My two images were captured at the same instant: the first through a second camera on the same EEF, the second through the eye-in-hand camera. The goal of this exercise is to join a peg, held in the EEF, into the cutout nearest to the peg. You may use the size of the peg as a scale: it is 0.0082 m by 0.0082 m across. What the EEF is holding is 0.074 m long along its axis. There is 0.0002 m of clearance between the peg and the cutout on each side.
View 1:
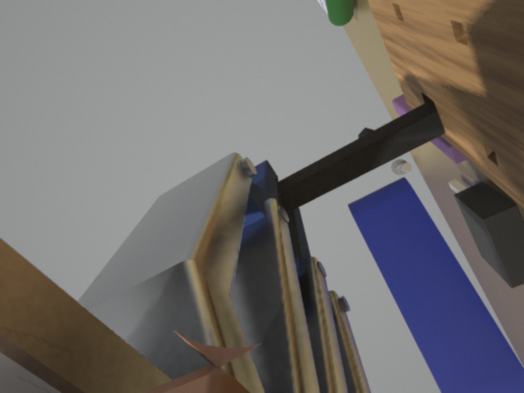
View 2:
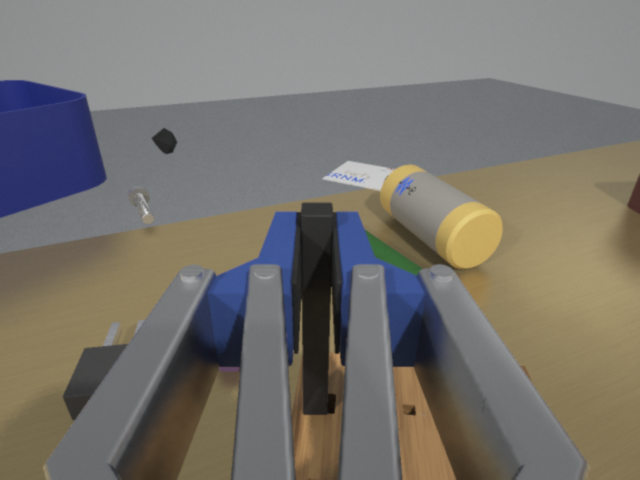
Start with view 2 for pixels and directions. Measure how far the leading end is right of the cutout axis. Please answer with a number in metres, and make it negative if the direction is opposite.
-0.003
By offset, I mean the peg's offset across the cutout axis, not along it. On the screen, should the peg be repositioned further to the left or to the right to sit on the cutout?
It should be repositioned further to the right.
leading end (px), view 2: [315, 405]
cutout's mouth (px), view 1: [431, 108]
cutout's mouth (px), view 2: [323, 402]
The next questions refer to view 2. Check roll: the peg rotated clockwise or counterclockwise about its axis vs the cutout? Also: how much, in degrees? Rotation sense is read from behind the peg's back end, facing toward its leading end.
5.5° counterclockwise
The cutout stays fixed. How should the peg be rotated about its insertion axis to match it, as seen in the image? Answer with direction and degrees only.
clockwise 5.5 degrees
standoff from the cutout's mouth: 0.000 m
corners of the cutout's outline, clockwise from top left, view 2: [312, 392], [336, 394], [334, 414], [309, 412]
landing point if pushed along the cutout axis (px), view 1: [435, 117]
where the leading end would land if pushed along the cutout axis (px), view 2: [315, 405]
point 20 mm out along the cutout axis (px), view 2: [323, 360]
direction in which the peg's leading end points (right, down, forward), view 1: [0.85, -0.45, -0.26]
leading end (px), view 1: [435, 117]
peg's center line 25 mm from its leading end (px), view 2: [315, 350]
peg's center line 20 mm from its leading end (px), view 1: [370, 151]
